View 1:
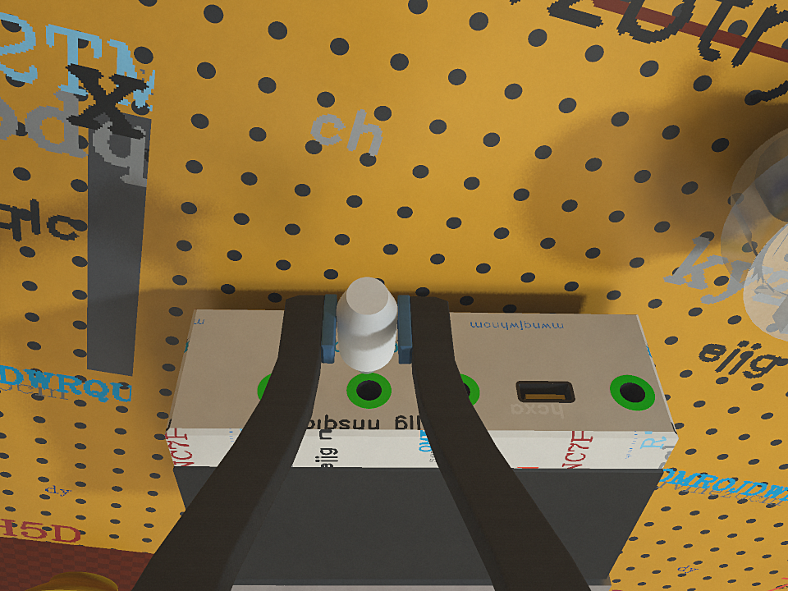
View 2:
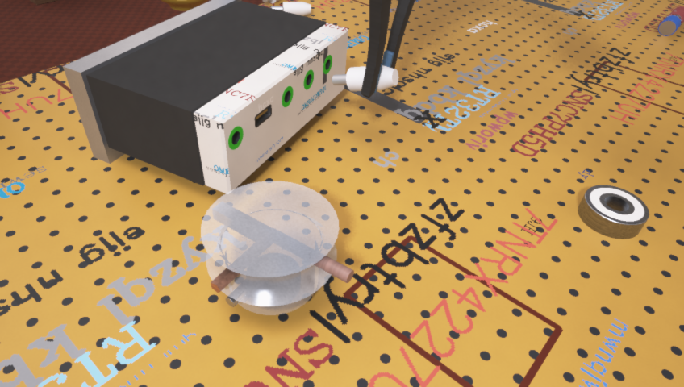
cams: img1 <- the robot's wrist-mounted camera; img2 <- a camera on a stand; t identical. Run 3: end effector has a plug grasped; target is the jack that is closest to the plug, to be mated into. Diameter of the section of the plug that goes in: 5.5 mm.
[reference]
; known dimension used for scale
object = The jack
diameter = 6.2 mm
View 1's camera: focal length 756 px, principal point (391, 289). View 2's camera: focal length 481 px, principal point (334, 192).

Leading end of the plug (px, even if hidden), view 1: (366, 363)
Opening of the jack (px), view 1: (369, 390)
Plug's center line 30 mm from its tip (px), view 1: (367, 307)
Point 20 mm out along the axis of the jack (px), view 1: (370, 336)
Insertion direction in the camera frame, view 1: [-0.03, 0.70, 0.71]
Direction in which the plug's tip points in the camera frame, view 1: [-0.03, 0.45, 0.89]
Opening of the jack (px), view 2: (308, 79)
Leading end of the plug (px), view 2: (333, 80)
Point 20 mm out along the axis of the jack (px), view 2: (342, 89)
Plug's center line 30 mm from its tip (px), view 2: (385, 77)
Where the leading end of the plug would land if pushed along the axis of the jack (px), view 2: (309, 73)
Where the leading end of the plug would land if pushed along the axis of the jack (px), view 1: (366, 401)
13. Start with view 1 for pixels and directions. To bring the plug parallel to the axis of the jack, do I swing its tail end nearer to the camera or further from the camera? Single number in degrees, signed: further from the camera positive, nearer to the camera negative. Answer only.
18
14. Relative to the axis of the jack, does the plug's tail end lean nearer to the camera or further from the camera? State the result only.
Nearer
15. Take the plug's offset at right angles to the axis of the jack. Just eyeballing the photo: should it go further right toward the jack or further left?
It should go further right.
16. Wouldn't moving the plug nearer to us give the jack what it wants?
No
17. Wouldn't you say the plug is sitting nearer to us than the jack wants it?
Yes
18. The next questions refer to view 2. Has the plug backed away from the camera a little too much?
No
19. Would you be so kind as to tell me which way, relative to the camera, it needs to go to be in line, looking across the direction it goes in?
Away from the camera
